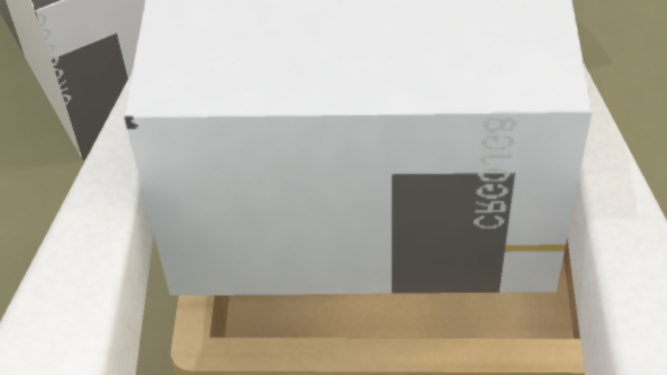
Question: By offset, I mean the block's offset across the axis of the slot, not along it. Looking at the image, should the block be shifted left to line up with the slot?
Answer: No
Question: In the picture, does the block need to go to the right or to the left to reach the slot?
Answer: It needs to go to the right.
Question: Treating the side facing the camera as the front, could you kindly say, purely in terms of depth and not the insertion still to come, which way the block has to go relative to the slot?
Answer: Toward the front
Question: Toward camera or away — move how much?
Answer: 1.5 mm toward the camera.
